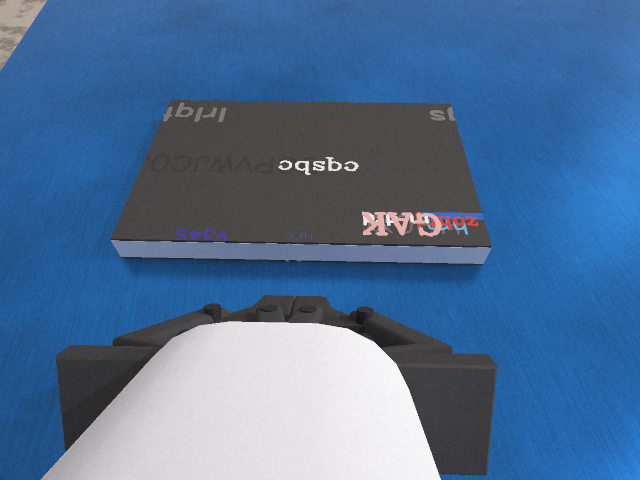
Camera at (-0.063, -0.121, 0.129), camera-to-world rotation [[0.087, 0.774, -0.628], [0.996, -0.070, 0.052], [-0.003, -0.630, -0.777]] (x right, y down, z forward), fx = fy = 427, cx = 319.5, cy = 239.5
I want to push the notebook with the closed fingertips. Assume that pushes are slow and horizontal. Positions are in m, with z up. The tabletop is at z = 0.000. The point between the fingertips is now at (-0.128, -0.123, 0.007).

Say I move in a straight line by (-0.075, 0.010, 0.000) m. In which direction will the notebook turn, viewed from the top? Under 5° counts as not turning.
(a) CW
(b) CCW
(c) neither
c

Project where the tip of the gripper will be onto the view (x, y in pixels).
(308, 164)
